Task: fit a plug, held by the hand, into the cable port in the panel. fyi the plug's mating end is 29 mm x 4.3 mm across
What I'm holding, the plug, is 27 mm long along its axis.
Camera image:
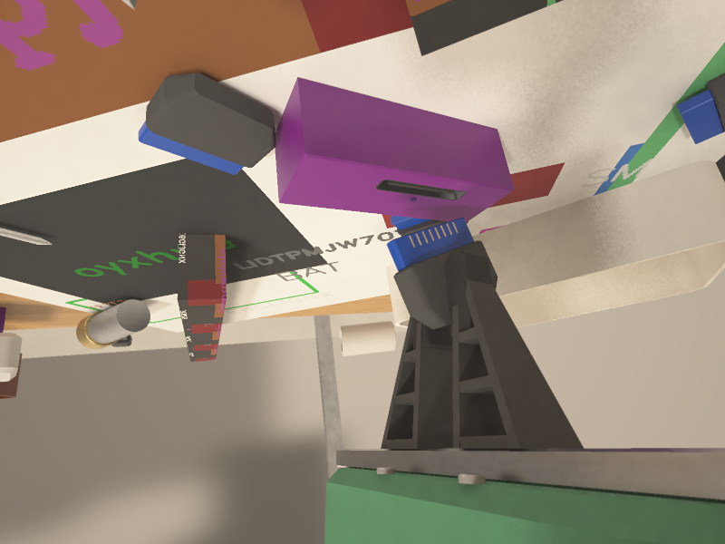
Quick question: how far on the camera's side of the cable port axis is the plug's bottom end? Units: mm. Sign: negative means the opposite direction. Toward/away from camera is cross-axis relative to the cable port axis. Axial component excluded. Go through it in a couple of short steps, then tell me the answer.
Leading end at (426, 229), cable port at (422, 190)
Gap along the axis ≈ 11.7 mm
Pushed straight in, it lands at (419, 194)
Its miss has a component of 3.3 px further from the camera
Scale that way ≈ 1.58 px/mm
Offset = 3.3 / 1.58 = 2.1 mm
Answer: -2.1
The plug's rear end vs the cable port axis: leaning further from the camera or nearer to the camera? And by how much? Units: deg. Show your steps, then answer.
If it were straight, the plug would be seen about 67° from end-on
It's seen about 83° from end-on
Its rear end leans 83 - 67 = 16° further from the camera, so its leading end points nearer to the camera
Answer: 16 deg further
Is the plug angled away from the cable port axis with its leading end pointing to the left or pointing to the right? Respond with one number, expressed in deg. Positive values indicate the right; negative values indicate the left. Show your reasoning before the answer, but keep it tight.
Leading end at (426, 229)
10 mm back along its center line: (440, 260)
If it were straight, that would be at (433, 261)
The difference has a component of 7.4 px to the right
At about 3.53 px/mm, that's 7.4 / 3.53 = 2.1 mm
Its rear end leans asin(2.1 / 10) = 12° that way, so its leading end points to the left
Answer: -12
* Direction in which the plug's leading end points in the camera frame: [-0.39, -0.92, 0.09]
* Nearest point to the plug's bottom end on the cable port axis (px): (429, 226)
